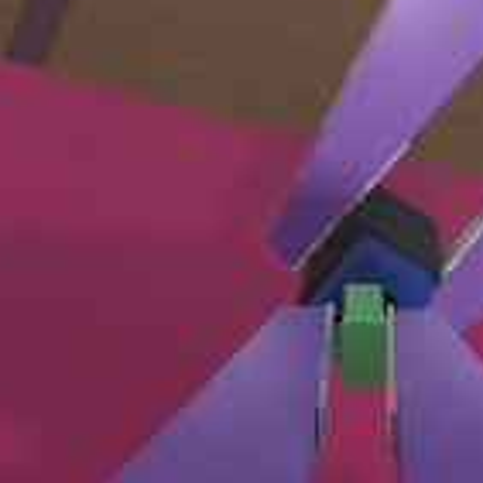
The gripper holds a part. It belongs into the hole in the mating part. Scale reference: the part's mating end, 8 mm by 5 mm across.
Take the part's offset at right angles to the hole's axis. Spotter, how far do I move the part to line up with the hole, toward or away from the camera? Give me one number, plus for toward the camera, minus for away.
-1 mm
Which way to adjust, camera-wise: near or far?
Far.
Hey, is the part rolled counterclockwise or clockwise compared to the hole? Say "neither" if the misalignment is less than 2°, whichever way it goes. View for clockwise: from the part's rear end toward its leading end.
Counterclockwise
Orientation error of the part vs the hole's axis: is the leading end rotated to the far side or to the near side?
Far side
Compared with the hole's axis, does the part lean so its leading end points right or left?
Left
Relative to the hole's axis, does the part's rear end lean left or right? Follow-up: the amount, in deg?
3° right
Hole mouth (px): [366, 313]
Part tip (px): [362, 309]
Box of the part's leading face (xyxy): [343, 282, 381, 335]
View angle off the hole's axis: 30°
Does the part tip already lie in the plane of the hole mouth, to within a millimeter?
Yes
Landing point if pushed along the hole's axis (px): [362, 306]
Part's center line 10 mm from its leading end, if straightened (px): [359, 346]
